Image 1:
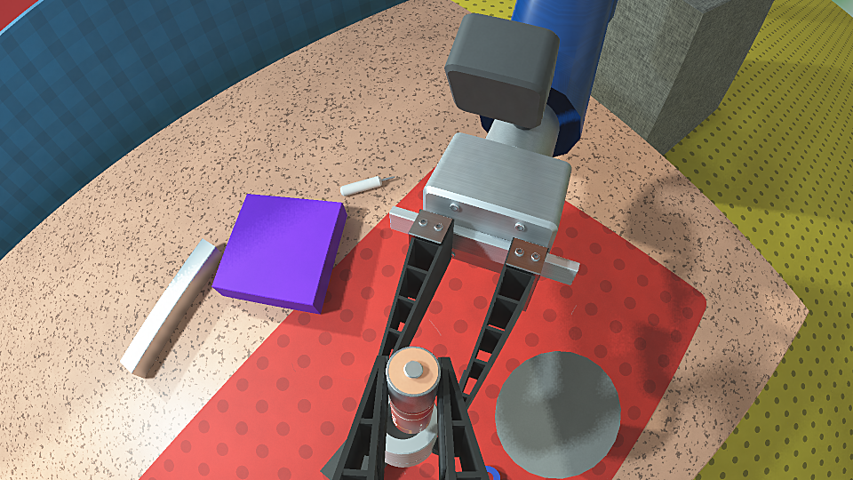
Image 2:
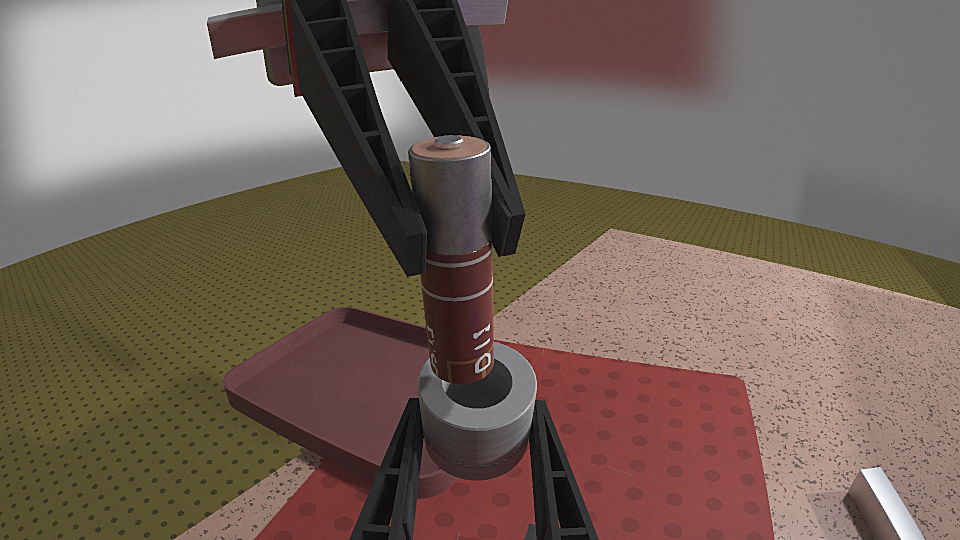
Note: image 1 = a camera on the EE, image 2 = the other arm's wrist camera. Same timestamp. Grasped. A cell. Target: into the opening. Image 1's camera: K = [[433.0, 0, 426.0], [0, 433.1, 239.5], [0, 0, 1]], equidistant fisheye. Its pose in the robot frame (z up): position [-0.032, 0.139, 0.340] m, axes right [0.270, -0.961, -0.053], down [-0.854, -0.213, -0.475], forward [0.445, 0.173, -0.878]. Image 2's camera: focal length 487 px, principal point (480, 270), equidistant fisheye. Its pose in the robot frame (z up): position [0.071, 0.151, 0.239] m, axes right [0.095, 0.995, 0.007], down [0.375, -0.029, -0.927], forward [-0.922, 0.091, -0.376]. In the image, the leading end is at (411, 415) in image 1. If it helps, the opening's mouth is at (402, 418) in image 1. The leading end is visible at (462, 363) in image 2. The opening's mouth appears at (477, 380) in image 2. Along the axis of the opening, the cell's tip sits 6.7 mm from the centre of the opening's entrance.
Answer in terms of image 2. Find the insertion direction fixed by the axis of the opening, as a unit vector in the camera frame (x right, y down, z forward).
[-0.01, 0.80, 0.60]

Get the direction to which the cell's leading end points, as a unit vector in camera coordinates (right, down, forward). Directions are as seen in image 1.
[-0.04, 0.60, 0.80]

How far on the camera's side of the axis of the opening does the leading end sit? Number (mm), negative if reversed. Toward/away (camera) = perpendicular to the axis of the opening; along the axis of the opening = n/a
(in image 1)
0.9

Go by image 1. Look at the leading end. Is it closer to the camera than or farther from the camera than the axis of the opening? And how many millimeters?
closer, 0.9 mm

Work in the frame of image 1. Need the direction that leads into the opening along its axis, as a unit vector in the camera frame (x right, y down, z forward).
[-0.03, 0.67, 0.74]

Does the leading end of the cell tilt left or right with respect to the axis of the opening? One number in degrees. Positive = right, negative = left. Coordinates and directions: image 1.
0

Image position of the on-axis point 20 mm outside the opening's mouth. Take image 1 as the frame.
(401, 400)

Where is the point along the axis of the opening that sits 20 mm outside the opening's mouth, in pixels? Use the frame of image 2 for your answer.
(478, 318)

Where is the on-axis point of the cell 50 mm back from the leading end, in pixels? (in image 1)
(413, 370)

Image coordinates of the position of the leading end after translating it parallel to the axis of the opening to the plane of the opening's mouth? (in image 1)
(411, 421)

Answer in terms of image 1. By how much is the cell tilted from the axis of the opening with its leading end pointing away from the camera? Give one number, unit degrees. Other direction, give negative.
6

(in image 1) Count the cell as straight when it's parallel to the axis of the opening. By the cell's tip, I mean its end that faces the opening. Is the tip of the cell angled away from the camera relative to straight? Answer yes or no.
yes

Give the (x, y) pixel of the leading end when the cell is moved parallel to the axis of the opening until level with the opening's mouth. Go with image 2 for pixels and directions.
(462, 381)
